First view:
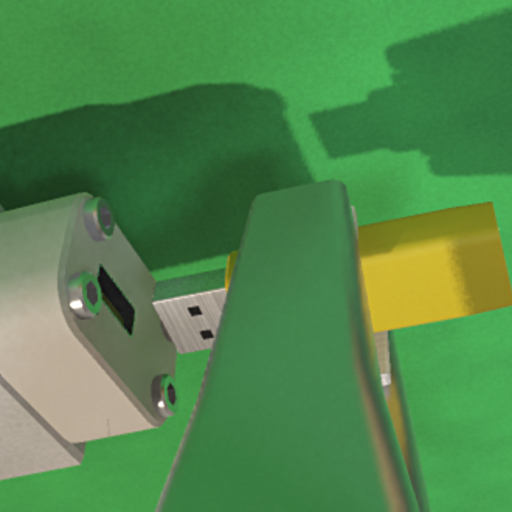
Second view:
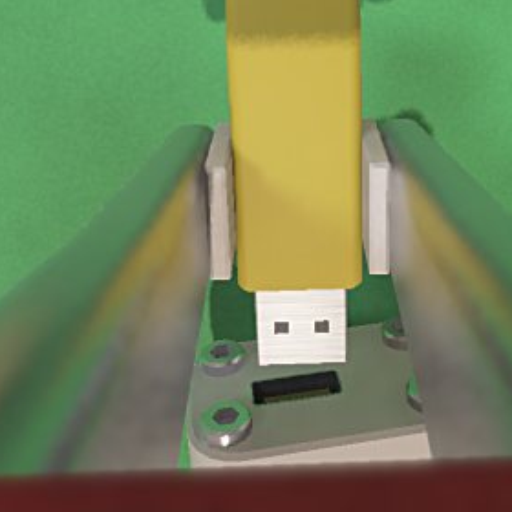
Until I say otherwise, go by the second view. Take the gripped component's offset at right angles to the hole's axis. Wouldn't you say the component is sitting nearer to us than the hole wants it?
Yes

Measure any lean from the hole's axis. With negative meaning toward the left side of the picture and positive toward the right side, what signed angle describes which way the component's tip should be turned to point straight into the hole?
+2°

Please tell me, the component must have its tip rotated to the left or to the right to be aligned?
To the right.

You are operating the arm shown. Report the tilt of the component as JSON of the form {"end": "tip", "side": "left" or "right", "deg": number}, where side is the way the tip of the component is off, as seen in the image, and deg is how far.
{"end": "tip", "side": "left", "deg": 2}

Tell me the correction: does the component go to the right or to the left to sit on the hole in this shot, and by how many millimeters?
To the left, 1 millimeter

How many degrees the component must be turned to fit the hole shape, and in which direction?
7° counterclockwise

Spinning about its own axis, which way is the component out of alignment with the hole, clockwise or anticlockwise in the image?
It's out clockwise.

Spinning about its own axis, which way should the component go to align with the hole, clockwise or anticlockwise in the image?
It should go anticlockwise.
